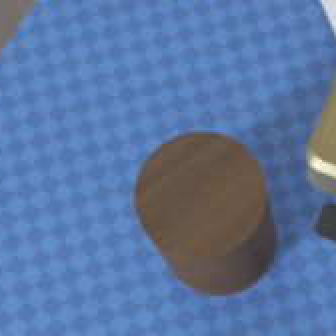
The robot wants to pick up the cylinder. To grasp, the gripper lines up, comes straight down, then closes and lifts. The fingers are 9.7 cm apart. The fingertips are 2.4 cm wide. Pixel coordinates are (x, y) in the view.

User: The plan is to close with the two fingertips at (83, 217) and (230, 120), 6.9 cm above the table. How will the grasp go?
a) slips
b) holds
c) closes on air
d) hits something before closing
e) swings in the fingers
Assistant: a
